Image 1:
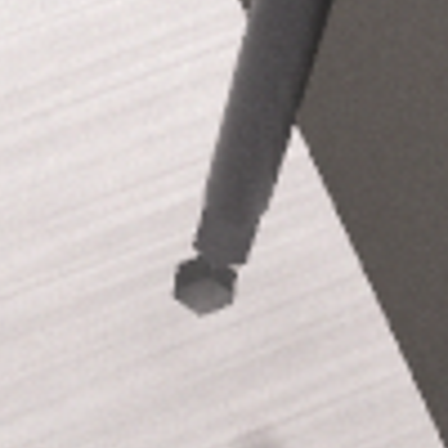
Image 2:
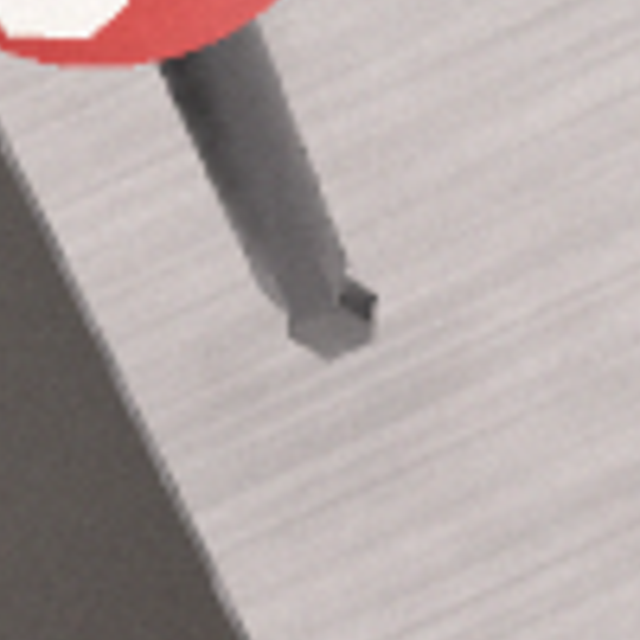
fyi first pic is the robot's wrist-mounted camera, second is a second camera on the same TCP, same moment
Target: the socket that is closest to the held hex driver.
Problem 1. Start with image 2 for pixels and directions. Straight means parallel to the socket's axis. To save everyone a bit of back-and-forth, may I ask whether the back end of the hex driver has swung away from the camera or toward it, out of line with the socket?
Toward
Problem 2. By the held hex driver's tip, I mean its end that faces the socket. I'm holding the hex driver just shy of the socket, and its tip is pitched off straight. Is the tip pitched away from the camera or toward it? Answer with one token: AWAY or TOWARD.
AWAY
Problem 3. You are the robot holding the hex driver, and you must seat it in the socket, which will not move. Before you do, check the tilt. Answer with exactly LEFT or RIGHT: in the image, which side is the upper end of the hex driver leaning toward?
LEFT
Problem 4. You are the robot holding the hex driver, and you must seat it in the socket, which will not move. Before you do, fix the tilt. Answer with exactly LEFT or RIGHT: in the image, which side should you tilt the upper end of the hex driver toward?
RIGHT
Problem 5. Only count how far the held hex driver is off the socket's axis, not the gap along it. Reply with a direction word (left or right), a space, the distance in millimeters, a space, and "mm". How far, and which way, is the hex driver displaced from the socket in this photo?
left 1.5 mm
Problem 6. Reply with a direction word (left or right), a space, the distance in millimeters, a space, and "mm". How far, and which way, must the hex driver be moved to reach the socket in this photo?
right 1.5 mm
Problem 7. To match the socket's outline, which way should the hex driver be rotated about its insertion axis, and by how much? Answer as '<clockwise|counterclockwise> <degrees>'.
counterclockwise 9
